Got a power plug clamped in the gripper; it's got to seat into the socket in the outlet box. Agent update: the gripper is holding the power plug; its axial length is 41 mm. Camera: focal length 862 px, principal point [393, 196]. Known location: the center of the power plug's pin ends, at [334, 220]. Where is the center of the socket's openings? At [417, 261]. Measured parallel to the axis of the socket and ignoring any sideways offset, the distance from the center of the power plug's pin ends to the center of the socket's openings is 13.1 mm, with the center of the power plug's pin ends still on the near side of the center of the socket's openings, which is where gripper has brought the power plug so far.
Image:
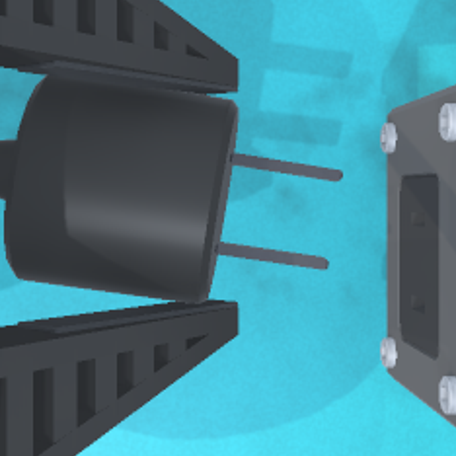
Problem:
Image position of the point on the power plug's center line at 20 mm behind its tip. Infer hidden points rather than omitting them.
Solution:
[193, 198]
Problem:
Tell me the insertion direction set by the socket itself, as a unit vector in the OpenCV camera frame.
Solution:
[0.97, 0.00, 0.26]
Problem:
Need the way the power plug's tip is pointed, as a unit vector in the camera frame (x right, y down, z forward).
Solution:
[0.98, 0.16, 0.15]
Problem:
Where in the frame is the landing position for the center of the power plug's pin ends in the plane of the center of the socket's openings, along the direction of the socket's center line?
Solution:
[421, 219]
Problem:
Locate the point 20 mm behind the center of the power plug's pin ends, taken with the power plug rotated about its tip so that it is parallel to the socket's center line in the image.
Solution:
[191, 221]
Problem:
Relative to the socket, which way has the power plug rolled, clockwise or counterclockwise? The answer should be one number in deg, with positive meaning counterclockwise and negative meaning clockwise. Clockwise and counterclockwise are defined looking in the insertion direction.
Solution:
0
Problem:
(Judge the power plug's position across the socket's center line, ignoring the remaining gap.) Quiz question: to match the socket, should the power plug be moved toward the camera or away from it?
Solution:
Away from it
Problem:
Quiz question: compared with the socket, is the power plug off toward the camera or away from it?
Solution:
Toward it
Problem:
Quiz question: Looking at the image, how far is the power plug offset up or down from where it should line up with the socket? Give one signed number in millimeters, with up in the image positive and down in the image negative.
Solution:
+6 mm
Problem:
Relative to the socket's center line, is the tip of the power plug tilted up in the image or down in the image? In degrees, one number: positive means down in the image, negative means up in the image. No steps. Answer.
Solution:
+9
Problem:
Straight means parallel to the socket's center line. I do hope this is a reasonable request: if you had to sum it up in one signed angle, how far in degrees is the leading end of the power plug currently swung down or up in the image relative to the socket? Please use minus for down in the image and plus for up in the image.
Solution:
-9°
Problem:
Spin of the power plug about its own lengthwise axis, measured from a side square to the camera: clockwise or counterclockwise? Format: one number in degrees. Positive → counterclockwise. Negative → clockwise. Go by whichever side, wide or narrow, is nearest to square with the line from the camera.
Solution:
0
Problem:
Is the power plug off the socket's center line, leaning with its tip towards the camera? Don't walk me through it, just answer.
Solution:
yes
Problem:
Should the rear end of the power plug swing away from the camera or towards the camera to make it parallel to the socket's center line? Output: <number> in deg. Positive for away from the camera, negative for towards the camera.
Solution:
-6
